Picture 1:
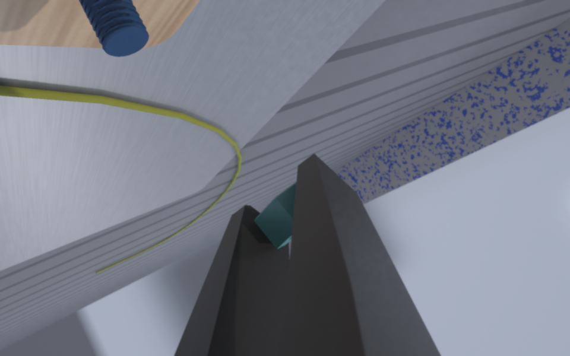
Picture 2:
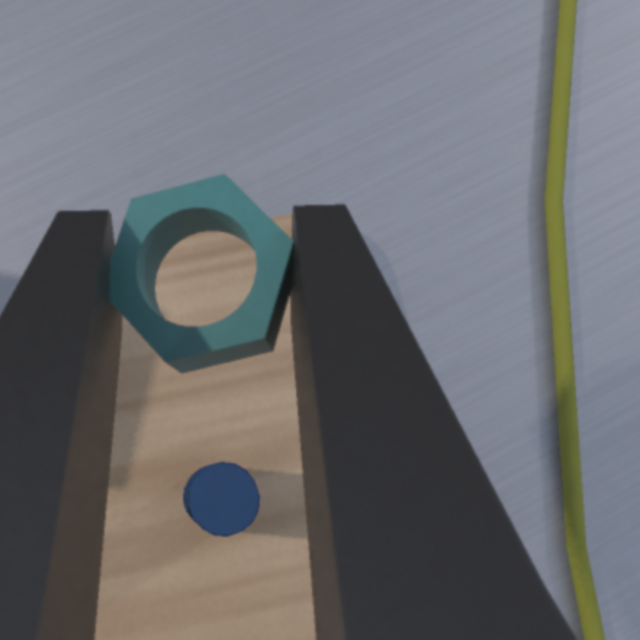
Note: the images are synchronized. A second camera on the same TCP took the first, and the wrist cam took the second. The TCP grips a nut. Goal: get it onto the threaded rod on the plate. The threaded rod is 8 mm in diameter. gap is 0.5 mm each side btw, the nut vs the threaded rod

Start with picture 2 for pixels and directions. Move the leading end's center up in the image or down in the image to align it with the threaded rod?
Down
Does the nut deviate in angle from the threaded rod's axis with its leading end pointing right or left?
Right
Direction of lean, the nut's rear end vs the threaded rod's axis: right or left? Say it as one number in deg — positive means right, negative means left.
-12
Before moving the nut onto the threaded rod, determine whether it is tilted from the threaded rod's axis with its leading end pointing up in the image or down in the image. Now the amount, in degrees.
1° down
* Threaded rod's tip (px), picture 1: (127, 43)
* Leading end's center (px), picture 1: (283, 197)
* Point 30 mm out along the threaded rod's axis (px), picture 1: (209, 202)
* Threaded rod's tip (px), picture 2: (224, 499)
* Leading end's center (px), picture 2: (210, 285)
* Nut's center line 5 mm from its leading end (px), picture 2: (199, 271)
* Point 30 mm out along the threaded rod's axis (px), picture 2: (251, 504)
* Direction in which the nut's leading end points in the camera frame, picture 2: [0.18, 0.29, 0.94]
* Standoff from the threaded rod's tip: 3.41 cm
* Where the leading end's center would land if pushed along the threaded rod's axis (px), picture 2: (192, 344)
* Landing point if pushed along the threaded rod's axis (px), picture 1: (203, 47)
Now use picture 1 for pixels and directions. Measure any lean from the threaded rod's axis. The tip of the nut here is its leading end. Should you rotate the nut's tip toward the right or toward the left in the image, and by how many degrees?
Toward the right, 11°
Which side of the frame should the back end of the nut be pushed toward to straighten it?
Left
